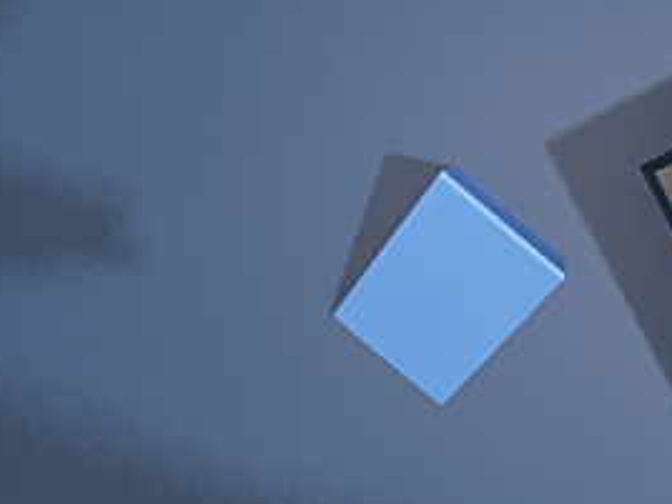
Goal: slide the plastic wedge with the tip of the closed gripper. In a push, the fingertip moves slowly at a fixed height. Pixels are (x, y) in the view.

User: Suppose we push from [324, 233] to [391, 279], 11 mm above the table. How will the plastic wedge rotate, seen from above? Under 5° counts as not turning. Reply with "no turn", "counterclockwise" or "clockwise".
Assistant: counterclockwise
